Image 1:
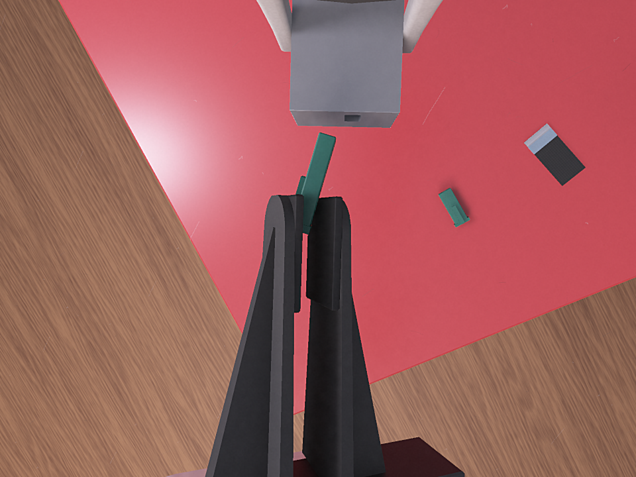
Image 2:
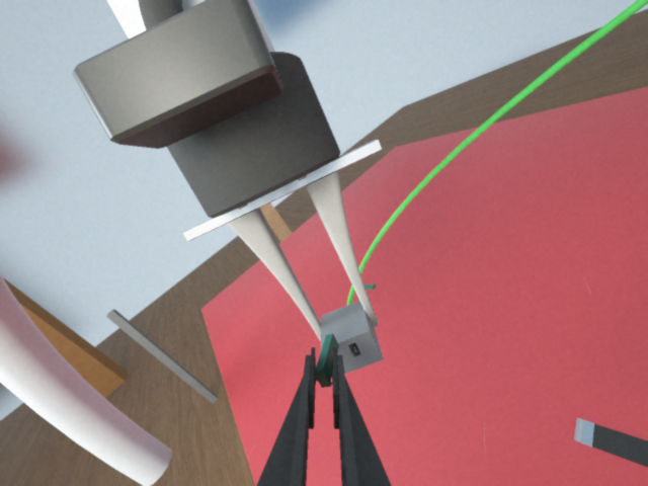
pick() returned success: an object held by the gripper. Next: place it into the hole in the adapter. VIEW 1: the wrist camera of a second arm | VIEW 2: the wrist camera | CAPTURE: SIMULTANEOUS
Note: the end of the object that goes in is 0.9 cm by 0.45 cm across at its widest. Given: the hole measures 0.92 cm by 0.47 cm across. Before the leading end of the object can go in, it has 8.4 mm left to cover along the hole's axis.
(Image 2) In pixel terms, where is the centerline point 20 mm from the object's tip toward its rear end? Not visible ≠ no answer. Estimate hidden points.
(324, 370)
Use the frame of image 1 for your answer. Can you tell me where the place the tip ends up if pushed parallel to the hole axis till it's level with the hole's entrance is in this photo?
(328, 103)
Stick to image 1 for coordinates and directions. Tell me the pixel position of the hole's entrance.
(352, 118)
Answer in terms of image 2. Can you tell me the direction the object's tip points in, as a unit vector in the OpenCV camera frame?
[0.23, -0.42, 0.88]
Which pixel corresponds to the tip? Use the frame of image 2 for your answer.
(332, 340)
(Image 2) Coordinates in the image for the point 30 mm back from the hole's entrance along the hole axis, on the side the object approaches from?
(361, 391)
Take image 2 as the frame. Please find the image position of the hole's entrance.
(354, 349)
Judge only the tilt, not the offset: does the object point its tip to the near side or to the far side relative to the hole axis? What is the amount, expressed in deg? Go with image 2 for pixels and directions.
Near side, 5 degrees
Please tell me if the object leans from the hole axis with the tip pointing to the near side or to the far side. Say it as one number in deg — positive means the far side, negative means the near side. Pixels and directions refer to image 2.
-5
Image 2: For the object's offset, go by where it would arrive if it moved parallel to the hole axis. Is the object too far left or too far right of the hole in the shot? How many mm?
Left, 11.6 mm
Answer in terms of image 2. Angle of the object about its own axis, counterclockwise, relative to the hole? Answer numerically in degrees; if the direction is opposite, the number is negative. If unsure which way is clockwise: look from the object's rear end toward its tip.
-2
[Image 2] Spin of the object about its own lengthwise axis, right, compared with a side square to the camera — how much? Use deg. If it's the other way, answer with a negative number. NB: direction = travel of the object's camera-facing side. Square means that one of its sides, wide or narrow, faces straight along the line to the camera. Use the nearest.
-35
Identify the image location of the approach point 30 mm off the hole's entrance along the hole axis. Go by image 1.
(349, 220)
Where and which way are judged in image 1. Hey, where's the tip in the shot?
(327, 137)
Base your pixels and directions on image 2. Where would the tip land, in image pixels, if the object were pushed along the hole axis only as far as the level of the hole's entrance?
(332, 330)
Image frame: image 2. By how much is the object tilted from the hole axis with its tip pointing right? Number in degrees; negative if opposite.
14
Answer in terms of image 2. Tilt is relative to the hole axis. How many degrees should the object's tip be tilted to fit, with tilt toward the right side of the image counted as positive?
-14°
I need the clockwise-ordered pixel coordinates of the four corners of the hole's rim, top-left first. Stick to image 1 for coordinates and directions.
(344, 114), (361, 115), (359, 121), (344, 121)
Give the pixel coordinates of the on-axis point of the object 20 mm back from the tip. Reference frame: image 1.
(305, 212)
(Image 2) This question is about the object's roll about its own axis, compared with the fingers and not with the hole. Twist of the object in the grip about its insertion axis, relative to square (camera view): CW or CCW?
CCW
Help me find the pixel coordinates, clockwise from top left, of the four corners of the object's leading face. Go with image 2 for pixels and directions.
(325, 334), (333, 333), (339, 346), (332, 347)
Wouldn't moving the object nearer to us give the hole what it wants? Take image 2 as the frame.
No
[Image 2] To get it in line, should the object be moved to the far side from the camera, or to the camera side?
To the far side from the camera, 14.5 mm.
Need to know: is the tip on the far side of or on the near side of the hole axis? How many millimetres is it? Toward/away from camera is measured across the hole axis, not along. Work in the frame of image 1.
Near side, 17.4 mm
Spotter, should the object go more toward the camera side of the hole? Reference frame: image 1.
No
